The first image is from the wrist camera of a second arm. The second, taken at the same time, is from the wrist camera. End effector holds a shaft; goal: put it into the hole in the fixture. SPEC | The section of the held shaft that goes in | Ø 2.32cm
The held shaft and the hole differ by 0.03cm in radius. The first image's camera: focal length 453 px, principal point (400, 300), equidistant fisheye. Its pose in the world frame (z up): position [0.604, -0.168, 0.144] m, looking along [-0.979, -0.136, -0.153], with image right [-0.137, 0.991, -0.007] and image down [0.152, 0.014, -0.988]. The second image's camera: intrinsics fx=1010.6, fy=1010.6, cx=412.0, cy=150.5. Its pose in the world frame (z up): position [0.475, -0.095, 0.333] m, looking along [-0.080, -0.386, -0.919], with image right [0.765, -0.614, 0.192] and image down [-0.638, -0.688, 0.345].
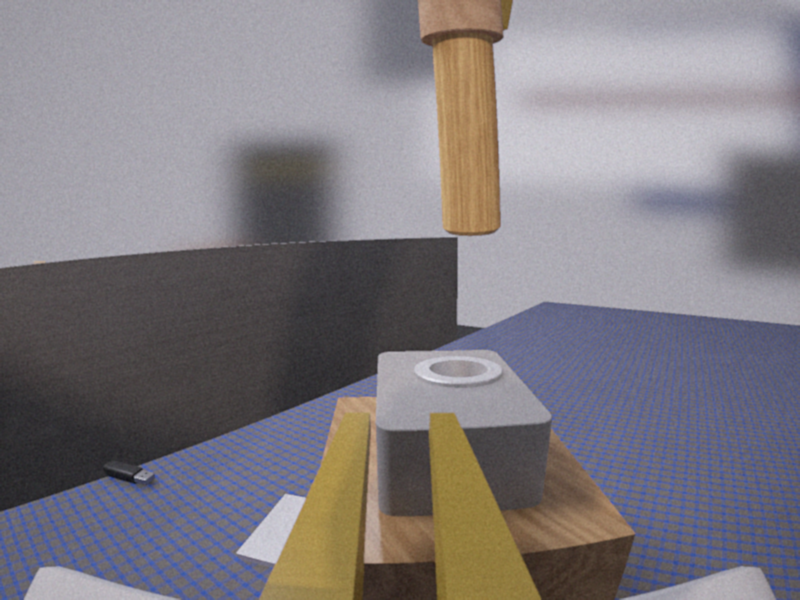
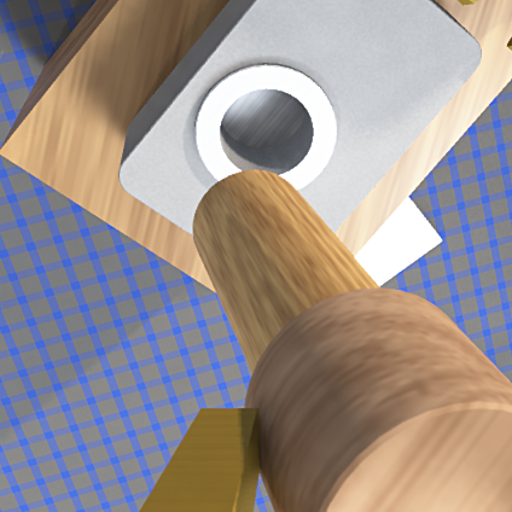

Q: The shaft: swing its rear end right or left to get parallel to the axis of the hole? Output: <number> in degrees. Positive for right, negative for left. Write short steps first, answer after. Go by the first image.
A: Tip at (471, 231)
50 mm back along its center line: (466, 104)
If it were straight, that would be at (470, 108)
The difference has a component of 3.6 px left
At about 2.56 px/mm, that's 3.6 / 2.56 = 1.4 mm
Its rear end leans asin(1.4 / 50) = 2° that way, so its tip points right
=> 2
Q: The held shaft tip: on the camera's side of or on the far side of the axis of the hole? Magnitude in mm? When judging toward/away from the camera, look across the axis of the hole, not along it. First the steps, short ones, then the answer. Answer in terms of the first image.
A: The first image: tip at (471, 231), hole at (458, 368)
The second image: tip at (248, 222), hole at (267, 133)
Let g be the gap along the axis, d the offset away from the first image's camera, and s the offset to the right in the first image
s ≈ 4.5 mm
In the first image it looks 53.4 mm out along the axis: 0.95 g + 0.3 d = 53.4
In the second image it looks -6.7 mm across the axis (right is positive): -0.85 d - 0.52 s = -6.7
Solving: g = 54.6 mm, d = 5.1 mm
=> 5.1 mm to the far side
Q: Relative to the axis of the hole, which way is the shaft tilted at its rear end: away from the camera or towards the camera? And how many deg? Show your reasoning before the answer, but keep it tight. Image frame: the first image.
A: If it were straight, the shaft would be seen about 90° from end-on
It's seen about 79° from end-on
Its rear end leans 90 - 79 = 11° towards the camera, so its tip points away from the camera
=> 11 degrees towards
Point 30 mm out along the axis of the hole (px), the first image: (459, 294)
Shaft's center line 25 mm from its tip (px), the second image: (276, 265)
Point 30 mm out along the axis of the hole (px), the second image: (274, 177)
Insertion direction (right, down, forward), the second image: [-0.19, -0.34, 0.92]
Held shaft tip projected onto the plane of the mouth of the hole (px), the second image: (239, 133)
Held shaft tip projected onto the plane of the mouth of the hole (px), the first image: (469, 364)
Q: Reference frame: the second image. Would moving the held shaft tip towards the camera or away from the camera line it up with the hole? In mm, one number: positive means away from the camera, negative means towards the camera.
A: 0.9
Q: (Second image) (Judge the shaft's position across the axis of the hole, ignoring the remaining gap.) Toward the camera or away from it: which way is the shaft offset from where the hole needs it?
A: Toward
